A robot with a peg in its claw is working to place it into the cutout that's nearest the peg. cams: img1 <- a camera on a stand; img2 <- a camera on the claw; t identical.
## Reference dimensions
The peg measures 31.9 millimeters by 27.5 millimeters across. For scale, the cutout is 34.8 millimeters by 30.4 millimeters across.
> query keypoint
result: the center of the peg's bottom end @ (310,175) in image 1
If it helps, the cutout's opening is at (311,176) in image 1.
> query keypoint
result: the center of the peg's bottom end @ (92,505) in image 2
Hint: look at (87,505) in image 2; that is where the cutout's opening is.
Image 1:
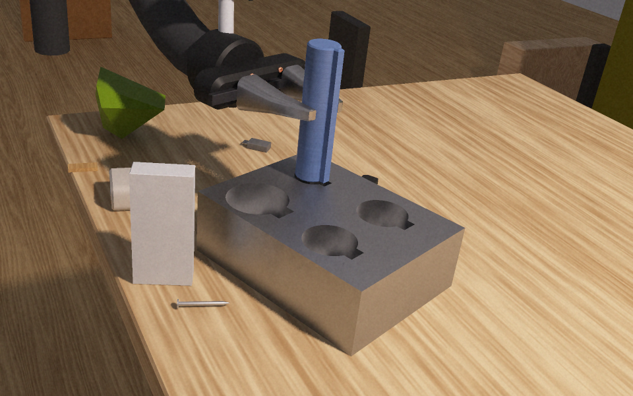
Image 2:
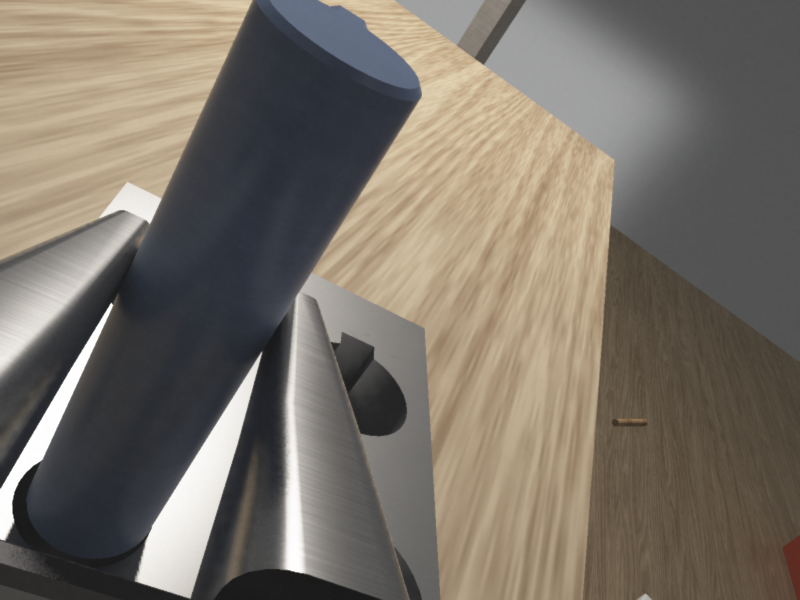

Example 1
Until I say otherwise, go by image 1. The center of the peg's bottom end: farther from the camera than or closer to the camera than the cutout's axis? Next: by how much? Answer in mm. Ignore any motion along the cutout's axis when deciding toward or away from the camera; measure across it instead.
Closer, 1 mm
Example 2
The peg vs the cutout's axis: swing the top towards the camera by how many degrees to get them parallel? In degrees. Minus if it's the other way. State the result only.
0
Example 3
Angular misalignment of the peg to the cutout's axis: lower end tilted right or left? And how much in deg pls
0°
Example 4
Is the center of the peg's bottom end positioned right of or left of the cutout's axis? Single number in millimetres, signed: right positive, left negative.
-1
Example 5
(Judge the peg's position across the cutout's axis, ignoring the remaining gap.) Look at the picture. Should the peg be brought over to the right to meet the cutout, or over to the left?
right
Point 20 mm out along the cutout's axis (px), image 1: (313,155)
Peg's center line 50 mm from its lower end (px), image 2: (174,354)
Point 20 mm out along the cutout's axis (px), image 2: (115,451)
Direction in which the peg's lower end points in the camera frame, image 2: [-0.52, 0.71, 0.47]
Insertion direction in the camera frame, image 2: [-0.52, 0.72, 0.47]
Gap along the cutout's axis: 1 mm
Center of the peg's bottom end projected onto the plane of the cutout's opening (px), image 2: (91,508)
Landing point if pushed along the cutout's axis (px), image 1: (310,176)
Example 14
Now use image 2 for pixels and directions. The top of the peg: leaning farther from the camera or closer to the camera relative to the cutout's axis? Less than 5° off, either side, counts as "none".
none
